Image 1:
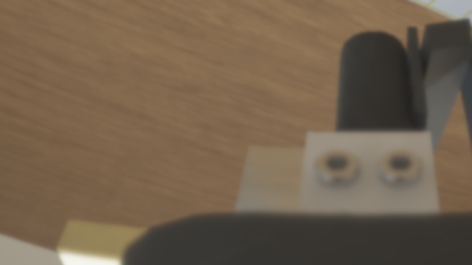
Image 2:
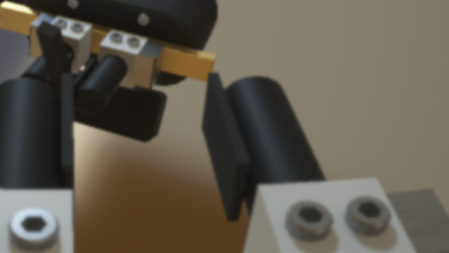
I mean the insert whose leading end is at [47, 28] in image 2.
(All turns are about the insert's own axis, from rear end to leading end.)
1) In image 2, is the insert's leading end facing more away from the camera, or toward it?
toward
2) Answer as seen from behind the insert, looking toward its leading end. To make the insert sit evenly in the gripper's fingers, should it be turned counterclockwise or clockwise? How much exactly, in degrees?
clockwise, 10.2°
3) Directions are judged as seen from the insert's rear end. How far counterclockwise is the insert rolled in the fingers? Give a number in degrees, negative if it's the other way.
10.2
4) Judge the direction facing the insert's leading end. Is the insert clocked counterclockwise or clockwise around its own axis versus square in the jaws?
clockwise
